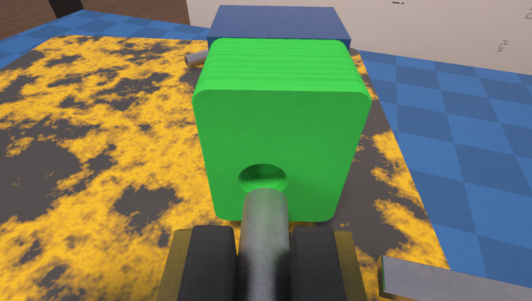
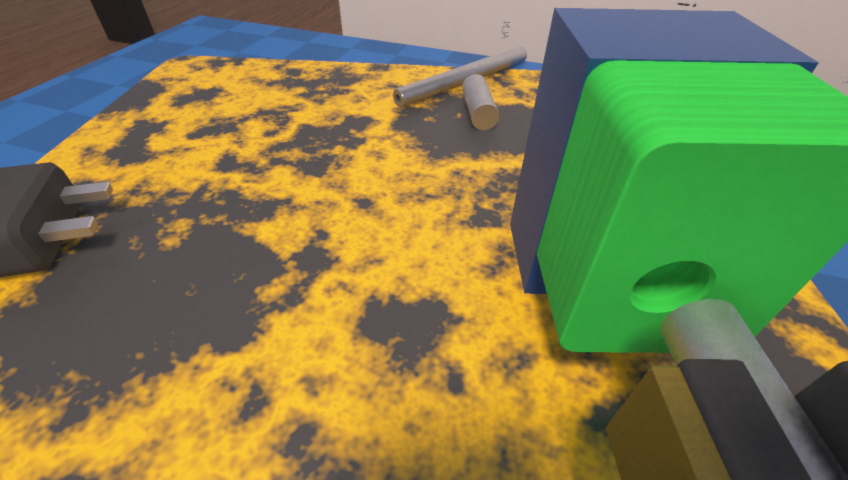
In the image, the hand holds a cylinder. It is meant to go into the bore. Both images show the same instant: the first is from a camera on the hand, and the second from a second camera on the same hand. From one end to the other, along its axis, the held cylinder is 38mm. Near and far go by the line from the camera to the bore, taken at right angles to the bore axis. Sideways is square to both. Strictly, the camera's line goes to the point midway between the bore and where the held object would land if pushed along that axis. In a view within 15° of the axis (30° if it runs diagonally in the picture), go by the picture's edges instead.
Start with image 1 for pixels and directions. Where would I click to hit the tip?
(265, 202)
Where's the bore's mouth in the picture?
(263, 180)
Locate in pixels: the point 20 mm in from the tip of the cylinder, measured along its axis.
(263, 258)
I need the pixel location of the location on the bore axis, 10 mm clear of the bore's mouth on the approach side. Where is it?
(262, 203)
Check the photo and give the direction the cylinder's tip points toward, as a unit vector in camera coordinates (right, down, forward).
[0.03, -0.66, 0.75]
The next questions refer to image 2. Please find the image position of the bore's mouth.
(671, 288)
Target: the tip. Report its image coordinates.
(697, 322)
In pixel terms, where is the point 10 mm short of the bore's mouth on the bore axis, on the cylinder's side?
(690, 324)
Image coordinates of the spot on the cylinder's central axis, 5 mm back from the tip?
(708, 342)
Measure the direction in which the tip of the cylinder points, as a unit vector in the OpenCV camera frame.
[0.03, -0.66, 0.75]
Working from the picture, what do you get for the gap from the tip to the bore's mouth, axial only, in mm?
10.0
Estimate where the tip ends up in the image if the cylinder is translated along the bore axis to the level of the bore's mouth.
(677, 286)
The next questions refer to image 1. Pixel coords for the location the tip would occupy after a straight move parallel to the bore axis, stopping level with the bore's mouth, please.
(265, 179)
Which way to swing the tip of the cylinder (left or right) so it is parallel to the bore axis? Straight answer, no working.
Left
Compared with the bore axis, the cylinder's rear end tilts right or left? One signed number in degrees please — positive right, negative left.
-2
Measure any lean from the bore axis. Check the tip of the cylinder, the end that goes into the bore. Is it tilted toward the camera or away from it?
Away from it
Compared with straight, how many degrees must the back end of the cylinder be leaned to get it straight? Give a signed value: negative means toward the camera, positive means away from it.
+3°
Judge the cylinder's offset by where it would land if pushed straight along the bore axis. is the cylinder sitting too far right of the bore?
yes
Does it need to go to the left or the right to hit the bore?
left
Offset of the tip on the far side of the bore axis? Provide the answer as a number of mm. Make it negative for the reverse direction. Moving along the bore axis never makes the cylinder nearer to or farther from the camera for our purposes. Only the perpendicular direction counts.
-0.8
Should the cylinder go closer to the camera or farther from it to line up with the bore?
Farther
